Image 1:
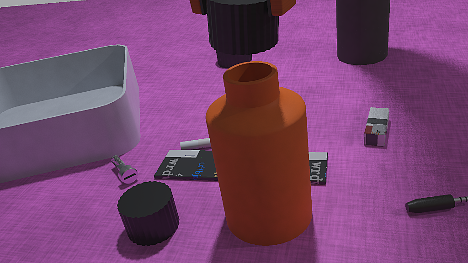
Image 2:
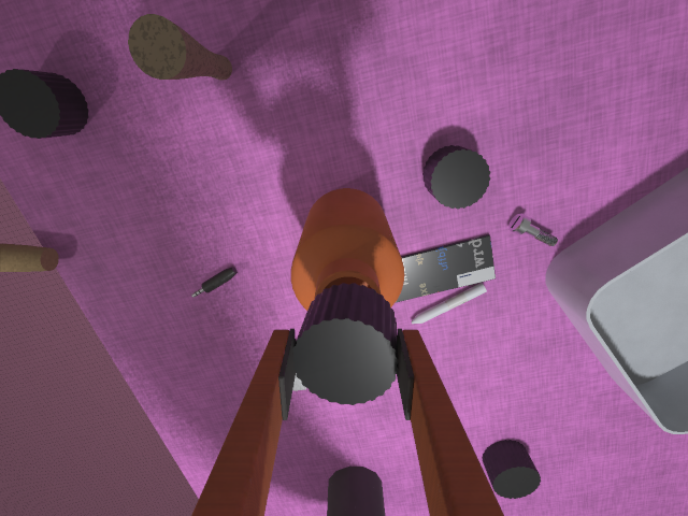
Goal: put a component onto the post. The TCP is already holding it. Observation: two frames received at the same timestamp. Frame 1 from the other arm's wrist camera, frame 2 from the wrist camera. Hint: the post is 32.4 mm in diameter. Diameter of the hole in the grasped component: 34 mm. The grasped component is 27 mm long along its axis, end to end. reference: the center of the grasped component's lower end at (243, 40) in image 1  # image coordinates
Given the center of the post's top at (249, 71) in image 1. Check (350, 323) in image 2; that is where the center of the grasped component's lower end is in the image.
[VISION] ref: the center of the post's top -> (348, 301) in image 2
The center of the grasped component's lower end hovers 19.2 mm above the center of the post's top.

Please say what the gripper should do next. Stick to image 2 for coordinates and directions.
Swing the component's back end 6° right, pivoting on its leading end. Move the component 1.0 mm left. Then slide it straight on.
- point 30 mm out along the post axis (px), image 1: (243, 21)
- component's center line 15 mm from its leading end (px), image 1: (242, 14)
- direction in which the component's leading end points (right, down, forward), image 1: [0.05, 0.82, 0.57]
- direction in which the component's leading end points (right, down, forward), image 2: [0.11, -0.39, 0.91]
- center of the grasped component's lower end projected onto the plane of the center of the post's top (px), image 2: (350, 301)
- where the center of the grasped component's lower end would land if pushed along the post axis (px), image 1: (248, 71)

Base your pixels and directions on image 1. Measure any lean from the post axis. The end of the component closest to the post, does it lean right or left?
It leans left.

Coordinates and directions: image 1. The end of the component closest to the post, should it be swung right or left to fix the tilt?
It should be swung right.
